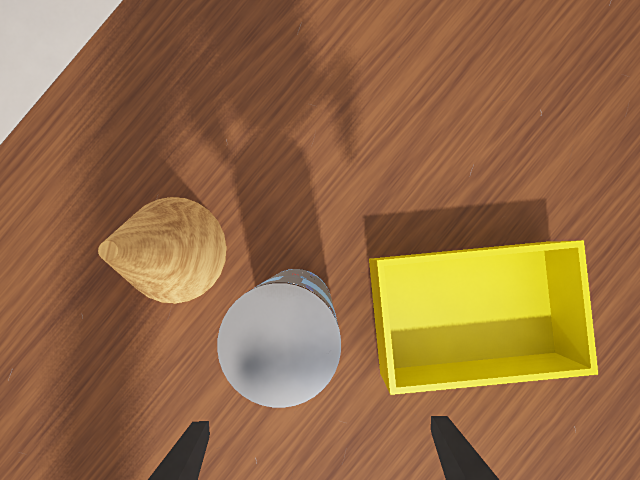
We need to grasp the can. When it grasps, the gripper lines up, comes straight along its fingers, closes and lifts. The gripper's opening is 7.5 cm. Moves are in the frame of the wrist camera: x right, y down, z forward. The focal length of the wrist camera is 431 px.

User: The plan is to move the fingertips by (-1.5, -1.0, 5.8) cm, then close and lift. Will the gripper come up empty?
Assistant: No

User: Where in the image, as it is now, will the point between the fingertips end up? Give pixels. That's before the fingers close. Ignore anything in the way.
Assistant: (287, 350)

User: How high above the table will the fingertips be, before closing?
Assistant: 11.4 cm

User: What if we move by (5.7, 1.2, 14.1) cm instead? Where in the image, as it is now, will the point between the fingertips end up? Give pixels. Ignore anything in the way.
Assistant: (405, 352)

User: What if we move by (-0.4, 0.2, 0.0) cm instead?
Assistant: (307, 431)

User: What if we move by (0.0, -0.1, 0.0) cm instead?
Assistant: (320, 420)
